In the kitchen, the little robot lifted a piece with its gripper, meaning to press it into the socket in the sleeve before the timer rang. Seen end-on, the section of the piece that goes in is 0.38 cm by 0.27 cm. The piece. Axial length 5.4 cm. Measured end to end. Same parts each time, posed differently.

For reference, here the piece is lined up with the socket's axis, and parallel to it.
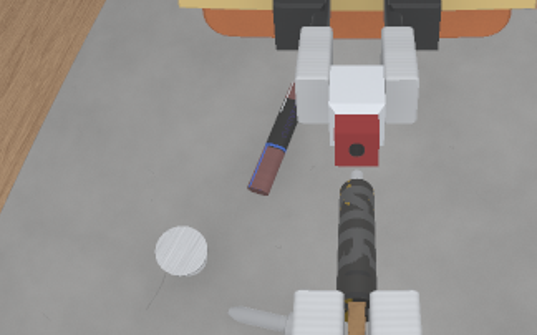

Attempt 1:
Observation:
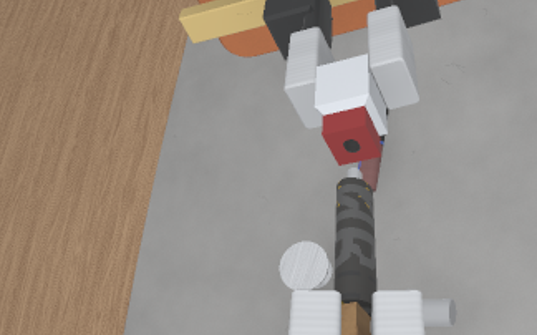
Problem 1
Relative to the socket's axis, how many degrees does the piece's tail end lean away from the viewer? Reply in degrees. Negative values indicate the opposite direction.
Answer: 0
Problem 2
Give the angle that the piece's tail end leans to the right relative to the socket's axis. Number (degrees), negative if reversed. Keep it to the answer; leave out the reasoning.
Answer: 0
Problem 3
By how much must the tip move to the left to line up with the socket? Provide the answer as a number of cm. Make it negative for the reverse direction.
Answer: 0.1
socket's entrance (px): (351, 146)

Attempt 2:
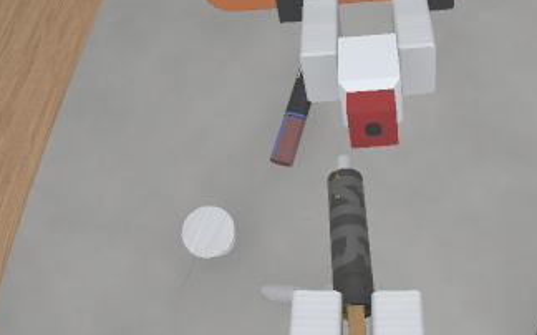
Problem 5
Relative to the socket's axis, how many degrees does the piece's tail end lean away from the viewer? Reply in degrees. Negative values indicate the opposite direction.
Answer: 6
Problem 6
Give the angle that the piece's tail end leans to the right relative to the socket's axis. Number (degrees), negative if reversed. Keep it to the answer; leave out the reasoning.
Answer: 2
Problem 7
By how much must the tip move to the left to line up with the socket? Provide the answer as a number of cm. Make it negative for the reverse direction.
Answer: -0.6
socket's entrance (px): (373, 129)

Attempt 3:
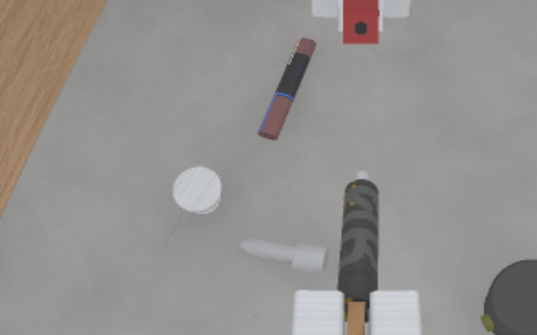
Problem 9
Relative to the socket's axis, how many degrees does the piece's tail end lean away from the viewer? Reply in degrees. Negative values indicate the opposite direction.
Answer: 0
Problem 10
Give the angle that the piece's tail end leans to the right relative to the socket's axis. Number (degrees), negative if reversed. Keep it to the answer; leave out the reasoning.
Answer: -2
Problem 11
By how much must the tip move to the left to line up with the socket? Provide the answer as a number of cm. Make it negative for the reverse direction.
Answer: 0.0
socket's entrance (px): (361, 28)

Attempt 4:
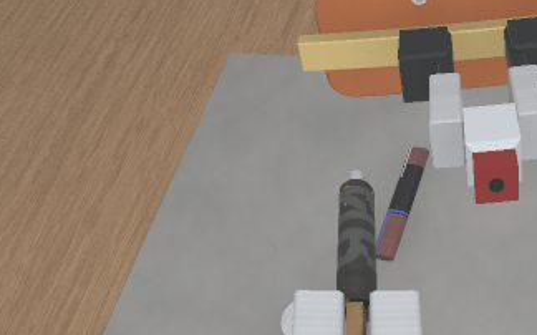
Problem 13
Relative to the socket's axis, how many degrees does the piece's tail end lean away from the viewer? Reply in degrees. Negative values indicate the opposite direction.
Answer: 7
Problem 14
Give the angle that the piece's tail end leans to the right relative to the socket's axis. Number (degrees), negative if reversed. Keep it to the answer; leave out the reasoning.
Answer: 5
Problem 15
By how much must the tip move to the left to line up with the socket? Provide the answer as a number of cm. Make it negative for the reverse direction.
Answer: -3.1
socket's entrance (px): (496, 185)
